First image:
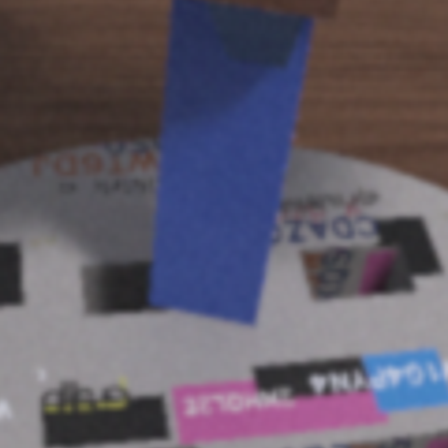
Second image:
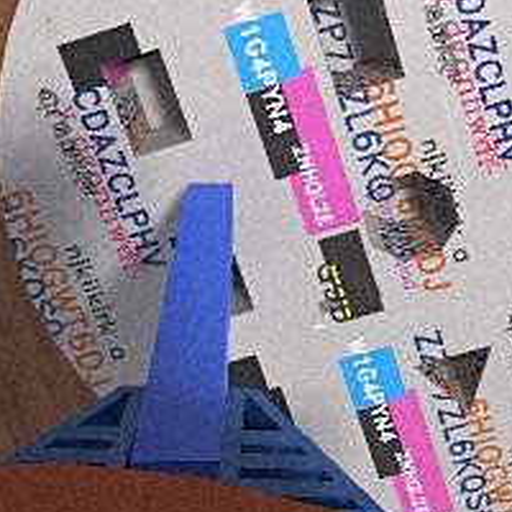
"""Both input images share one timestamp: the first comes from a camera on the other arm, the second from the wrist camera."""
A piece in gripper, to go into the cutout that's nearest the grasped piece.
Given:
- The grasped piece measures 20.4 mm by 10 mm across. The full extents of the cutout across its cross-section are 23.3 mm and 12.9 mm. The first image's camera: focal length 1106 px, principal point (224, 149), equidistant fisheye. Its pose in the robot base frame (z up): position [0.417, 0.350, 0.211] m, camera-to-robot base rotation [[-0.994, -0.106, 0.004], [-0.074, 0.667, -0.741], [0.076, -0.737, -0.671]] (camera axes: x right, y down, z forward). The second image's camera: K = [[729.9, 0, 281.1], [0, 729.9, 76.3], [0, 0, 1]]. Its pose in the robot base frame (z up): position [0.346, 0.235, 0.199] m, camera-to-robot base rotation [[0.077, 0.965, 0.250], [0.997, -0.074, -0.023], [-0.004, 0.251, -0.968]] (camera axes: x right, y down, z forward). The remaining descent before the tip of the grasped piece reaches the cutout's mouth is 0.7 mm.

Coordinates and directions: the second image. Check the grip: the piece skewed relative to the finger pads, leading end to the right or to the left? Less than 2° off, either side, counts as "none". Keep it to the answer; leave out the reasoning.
Left
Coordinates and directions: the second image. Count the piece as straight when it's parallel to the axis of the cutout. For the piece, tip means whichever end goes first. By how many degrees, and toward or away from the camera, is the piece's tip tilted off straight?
2 degrees, away from the camera.
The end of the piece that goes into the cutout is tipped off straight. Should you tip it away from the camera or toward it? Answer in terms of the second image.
toward
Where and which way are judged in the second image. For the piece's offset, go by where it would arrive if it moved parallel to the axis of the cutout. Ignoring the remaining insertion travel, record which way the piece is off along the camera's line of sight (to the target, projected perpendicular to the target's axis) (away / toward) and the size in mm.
Toward, 12.4 mm
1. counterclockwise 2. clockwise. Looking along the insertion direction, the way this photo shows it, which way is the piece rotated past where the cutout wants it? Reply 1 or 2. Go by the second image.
2
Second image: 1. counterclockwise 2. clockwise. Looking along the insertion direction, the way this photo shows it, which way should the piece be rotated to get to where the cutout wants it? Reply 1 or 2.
1
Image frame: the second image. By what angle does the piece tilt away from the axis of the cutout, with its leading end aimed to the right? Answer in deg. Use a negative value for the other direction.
-3
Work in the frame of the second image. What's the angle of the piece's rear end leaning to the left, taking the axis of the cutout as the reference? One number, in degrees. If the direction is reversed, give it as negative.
-3
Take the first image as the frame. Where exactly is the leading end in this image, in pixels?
(207, 295)
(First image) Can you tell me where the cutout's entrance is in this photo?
(142, 286)
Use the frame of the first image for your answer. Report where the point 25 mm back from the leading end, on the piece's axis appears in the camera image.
(218, 209)
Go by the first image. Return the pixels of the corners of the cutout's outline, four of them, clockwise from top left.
(79, 265), (197, 258), (206, 307), (84, 316)
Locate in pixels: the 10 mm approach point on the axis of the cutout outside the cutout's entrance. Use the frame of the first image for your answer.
(143, 251)
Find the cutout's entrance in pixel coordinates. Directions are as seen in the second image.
(212, 274)
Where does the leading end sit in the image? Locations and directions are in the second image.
(210, 225)
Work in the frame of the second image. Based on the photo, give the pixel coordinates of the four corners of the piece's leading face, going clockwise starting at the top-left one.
(188, 182), (233, 183), (232, 267), (188, 266)
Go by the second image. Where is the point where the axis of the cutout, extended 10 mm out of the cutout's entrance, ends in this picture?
(208, 298)
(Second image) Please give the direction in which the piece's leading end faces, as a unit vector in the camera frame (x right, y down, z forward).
[-0.05, -0.23, 0.97]
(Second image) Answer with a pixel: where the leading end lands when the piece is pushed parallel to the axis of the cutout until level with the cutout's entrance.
(210, 224)
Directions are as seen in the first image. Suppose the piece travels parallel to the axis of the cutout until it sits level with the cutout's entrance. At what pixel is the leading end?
(207, 297)
